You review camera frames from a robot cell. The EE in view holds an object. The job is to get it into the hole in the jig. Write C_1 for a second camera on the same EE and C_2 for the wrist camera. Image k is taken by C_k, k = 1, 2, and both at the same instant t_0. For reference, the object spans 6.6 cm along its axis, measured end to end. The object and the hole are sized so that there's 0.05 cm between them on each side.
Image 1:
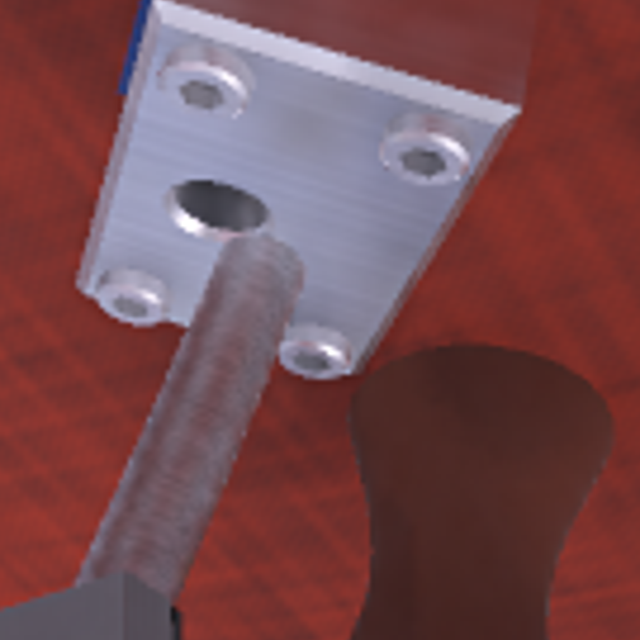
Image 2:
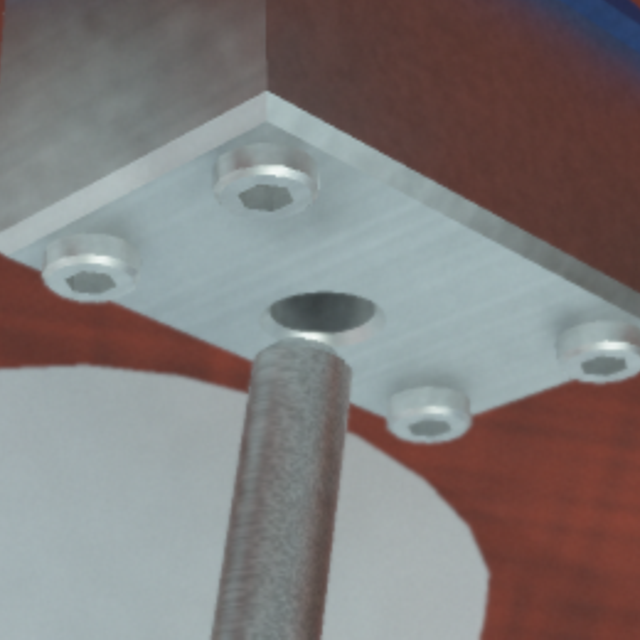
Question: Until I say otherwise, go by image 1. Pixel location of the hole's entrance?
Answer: (219, 213)

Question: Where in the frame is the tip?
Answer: (268, 252)

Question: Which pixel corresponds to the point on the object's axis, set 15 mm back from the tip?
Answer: (206, 404)

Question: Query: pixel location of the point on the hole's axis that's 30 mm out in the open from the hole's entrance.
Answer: (120, 539)

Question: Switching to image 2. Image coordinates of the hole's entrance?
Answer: (322, 320)

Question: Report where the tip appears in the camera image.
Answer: (305, 351)

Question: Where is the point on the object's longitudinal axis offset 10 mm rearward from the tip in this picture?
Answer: (286, 489)

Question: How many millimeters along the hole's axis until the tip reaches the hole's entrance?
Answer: 6.1 mm

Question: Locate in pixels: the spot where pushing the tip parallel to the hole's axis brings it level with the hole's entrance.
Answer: (303, 273)

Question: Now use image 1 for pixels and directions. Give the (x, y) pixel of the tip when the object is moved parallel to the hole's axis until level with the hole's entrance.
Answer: (285, 189)

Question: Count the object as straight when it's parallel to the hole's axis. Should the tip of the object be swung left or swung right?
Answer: It should be swung left.

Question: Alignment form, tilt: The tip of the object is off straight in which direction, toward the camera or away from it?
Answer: The tip is off straight by 6° away from the camera.

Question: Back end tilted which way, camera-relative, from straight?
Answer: Toward the camera.

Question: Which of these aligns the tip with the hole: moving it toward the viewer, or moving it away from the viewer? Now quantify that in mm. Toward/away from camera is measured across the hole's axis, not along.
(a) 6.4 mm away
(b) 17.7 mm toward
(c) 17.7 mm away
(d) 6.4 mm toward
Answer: a

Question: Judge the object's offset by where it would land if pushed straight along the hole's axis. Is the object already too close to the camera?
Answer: Yes

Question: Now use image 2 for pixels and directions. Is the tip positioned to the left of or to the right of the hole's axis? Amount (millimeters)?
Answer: 1.3 mm left

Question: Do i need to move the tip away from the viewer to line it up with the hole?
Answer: yes

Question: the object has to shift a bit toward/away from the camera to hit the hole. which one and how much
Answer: away, 7.8 mm
